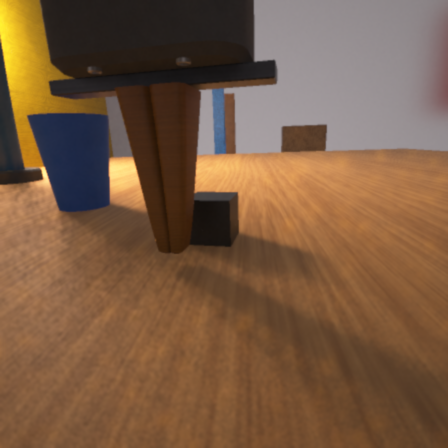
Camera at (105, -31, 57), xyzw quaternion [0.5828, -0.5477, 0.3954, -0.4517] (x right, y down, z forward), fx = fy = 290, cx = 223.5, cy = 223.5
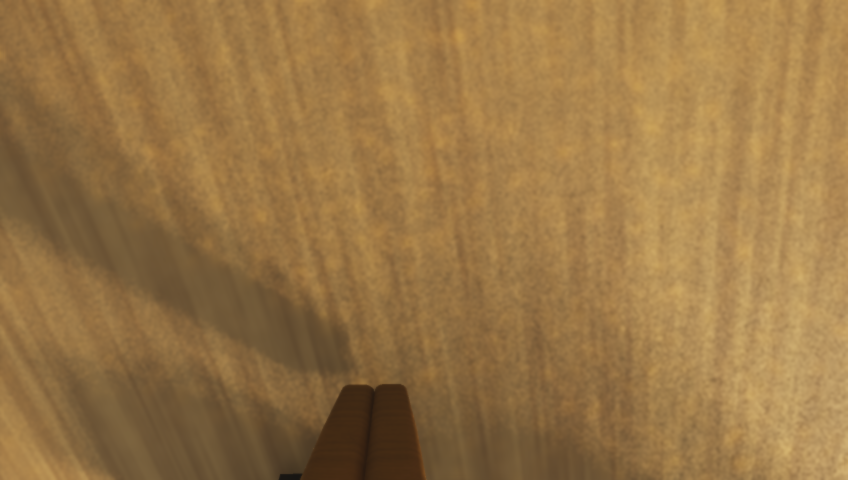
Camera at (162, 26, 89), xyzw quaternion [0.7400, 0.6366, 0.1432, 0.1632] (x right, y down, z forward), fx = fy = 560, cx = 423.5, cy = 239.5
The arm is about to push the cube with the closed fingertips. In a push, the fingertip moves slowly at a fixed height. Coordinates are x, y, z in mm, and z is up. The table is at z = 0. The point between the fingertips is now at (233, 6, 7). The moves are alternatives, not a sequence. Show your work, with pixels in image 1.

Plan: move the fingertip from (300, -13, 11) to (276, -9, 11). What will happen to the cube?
Center of mass: (213, 217)
Path: (225, 209) to (216, 218)
The line of the push goes through the center of mass.
That leaves almost no lever to turn it.
Answer: It slides along with almost no turn.

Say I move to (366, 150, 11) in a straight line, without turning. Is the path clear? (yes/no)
Path of the gripper's tip: (174, 249) to (62, 194)
Height above the table: 7 mm to 11 mm
After 127 mm, the body of the gripper hits the cup at (45, 113).
Answer: no

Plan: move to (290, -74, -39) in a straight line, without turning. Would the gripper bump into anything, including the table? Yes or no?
Path of the gripper's tip: (174, 249) to (314, 281)
Height above the table: 7 mm to -39 mm
After 16 mm, a finger hits the table at (199, 252).
Answer: Yes

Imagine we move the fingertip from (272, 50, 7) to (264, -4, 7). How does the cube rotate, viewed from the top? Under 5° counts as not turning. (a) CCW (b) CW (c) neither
Center of mass: (213, 217)
Path: (121, 226) to (205, 229)
Looking along the push, its line passes 6 mm right of the center of mass.
Pushing on the right turns it counterclockwise.
Answer: a

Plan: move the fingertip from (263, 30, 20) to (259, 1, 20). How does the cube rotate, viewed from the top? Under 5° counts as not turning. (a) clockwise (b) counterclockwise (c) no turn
Center of mass: (213, 217)
Path: (145, 209) to (194, 210)
Looking along the push, its line passes 11 mm right of the center of mass.
Pushing on the right turns it counterclockwise.
Answer: b

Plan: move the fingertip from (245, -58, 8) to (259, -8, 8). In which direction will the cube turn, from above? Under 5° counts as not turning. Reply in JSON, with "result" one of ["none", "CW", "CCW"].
Center of mass: (213, 217)
Path: (306, 238) to (211, 230)
Looking along the push, its line passes 10 mm left of the center of mass.
Pushing on the left turns it clockwise.
Answer: {"result": "CW"}
